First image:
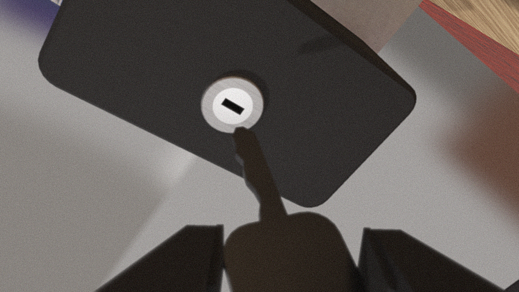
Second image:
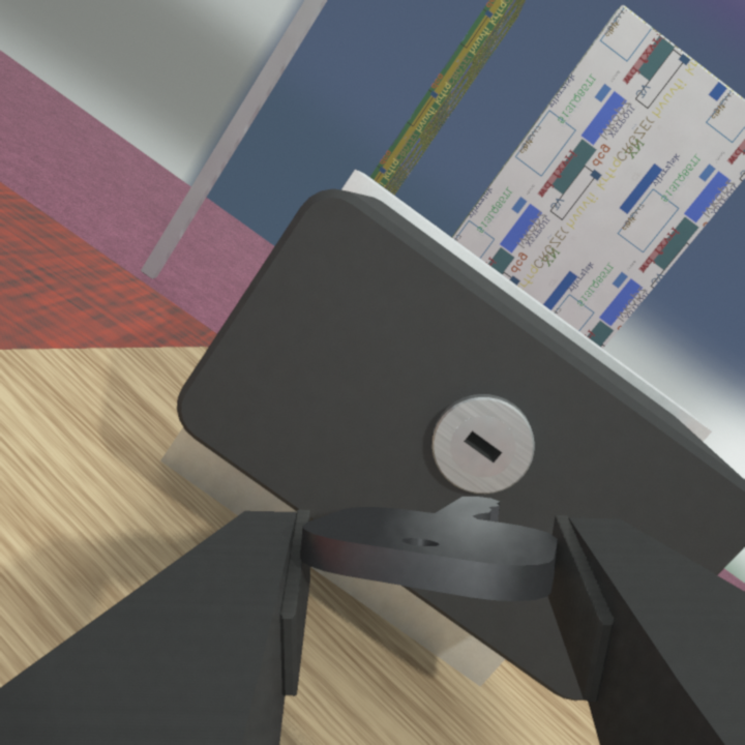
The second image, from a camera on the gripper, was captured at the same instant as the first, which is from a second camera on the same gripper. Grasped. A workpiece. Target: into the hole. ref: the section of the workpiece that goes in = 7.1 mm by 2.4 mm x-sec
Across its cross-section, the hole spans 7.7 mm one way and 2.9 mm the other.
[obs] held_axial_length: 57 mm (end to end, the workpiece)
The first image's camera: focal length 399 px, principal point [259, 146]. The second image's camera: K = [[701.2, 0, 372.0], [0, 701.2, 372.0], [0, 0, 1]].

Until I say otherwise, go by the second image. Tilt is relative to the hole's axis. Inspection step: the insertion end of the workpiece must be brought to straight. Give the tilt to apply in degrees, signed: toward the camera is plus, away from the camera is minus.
17.7°
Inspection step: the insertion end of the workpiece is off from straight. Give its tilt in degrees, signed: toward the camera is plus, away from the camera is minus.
-17.7°
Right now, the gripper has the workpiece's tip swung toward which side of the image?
Right
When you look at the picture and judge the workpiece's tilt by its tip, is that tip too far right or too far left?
The tip is too far right.
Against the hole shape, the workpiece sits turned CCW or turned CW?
CCW
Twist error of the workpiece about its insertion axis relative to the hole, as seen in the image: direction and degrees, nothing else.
counterclockwise 33.2°
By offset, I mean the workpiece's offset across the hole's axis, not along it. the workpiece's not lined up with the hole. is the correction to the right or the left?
to the right
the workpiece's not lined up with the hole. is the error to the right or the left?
to the left
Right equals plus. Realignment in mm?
1.0 mm
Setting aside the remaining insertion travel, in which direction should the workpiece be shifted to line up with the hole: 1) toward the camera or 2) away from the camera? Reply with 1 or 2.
1
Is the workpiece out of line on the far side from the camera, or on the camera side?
On the far side from the camera, 3.4 mm.
